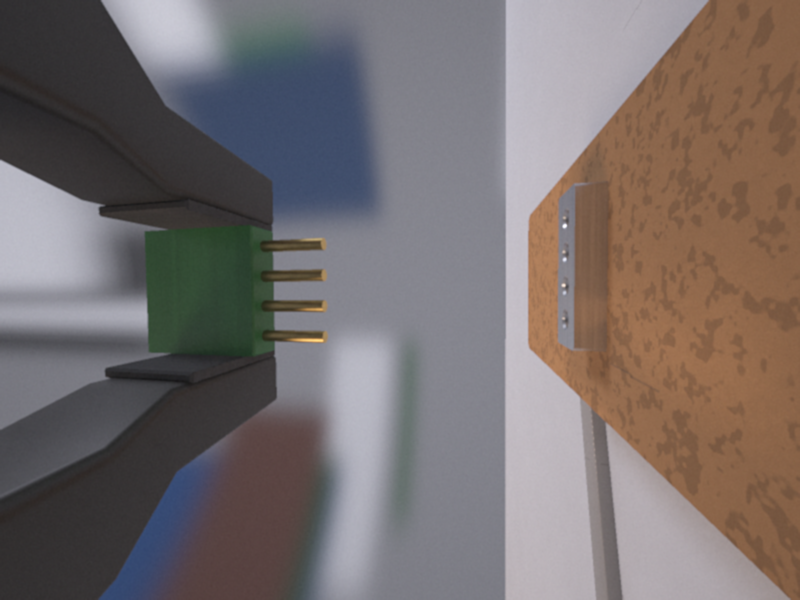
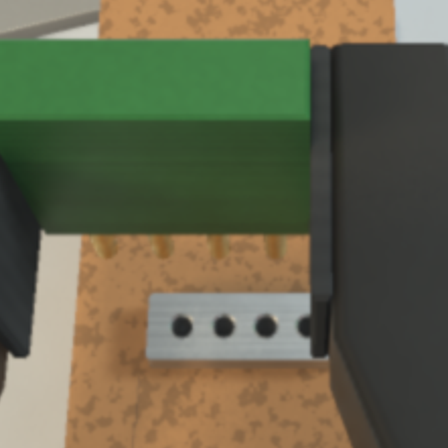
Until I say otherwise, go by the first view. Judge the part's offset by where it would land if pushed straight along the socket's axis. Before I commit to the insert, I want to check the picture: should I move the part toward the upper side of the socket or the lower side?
Move it toward the upper side in the picture.
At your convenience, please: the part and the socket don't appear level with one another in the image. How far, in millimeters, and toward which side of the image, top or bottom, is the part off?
Toward the bottom, 3 mm
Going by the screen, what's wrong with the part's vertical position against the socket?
It's low
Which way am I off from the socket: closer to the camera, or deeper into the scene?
Closer to the camera.
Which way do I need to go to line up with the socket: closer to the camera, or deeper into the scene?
Deeper into the scene.
